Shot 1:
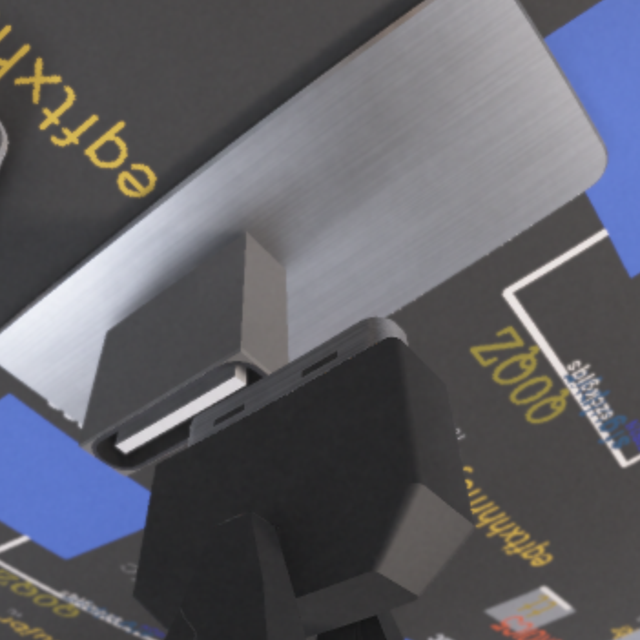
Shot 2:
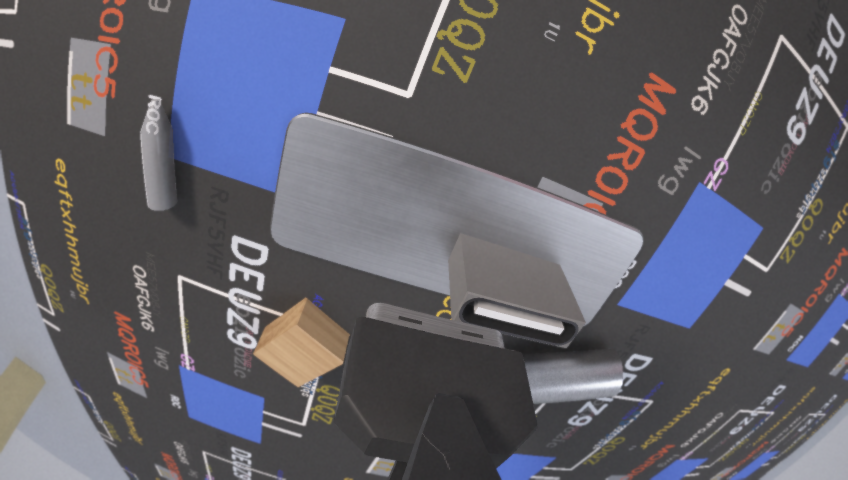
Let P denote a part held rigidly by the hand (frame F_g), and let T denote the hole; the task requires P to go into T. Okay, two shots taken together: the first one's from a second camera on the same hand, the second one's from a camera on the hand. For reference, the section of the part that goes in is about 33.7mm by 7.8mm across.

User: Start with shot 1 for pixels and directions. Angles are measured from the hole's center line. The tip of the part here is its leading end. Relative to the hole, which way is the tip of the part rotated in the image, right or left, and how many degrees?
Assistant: Right, 2 degrees
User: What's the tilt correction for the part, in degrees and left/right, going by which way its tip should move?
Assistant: 2° left
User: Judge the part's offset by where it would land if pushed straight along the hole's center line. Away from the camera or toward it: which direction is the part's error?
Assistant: Toward the camera.
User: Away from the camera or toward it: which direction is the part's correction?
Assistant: Away from the camera.
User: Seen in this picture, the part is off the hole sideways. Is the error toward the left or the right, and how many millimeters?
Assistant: Toward the right, 16.3 mm
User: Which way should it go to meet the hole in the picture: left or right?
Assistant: Left
